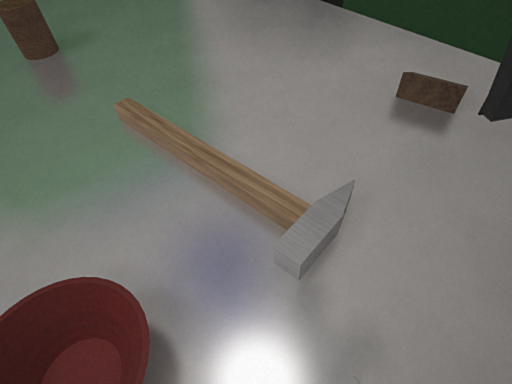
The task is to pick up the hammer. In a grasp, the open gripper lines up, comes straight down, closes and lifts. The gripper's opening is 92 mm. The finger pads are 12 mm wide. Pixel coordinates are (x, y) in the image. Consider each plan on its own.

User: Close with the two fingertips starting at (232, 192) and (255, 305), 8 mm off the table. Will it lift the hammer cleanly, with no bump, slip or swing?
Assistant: No.

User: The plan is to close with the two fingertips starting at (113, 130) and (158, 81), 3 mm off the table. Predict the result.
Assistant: It slips out of the fingers as they lift.

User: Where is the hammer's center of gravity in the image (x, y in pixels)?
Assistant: (293, 215)

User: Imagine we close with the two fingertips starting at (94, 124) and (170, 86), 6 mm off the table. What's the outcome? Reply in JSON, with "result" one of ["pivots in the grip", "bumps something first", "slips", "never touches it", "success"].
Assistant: {"result": "pivots in the grip"}

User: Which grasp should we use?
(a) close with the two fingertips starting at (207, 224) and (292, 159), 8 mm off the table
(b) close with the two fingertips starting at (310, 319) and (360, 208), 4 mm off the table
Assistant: (a)

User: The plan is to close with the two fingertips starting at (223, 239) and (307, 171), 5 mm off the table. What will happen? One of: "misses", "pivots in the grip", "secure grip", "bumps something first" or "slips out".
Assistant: secure grip
